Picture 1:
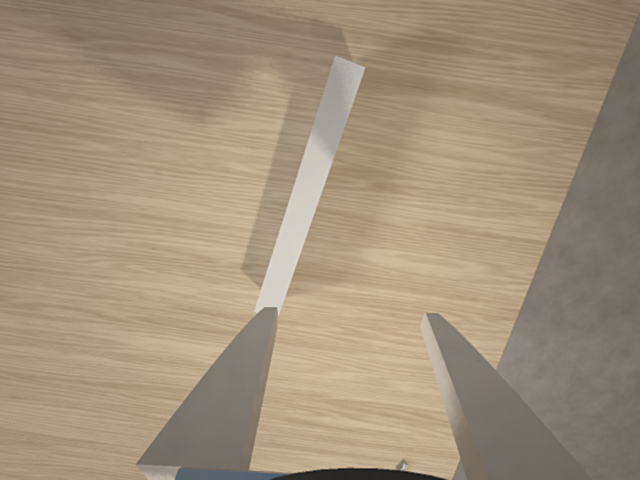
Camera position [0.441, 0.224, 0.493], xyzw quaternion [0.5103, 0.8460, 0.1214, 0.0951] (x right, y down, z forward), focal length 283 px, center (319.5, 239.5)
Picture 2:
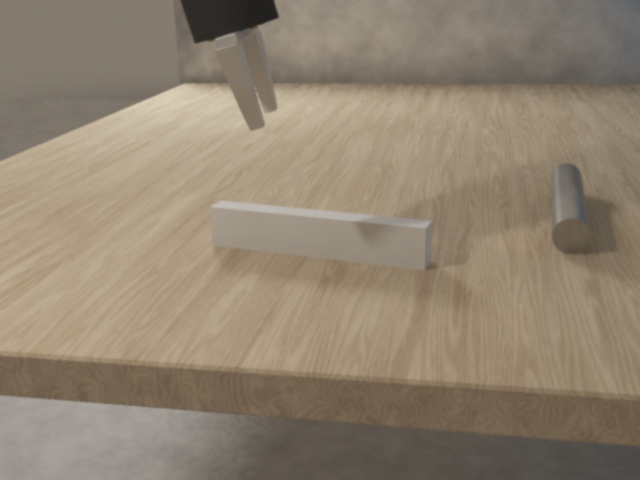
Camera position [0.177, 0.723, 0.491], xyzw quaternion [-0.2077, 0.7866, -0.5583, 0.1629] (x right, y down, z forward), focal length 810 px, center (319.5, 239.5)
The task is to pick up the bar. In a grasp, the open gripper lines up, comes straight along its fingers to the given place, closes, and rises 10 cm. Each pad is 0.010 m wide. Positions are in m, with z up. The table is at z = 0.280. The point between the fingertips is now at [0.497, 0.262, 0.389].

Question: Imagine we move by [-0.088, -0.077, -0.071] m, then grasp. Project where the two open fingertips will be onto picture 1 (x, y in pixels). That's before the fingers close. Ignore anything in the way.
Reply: [241, 60] and [352, 61]

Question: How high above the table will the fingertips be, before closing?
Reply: 0.038 m

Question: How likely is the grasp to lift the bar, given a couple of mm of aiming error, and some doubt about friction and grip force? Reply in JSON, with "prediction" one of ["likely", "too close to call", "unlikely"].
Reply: {"prediction": "unlikely"}

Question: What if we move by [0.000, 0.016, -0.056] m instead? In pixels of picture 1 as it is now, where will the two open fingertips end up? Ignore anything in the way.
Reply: [317, 275] and [416, 278]

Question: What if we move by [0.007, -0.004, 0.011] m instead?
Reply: [257, 339] and [413, 345]
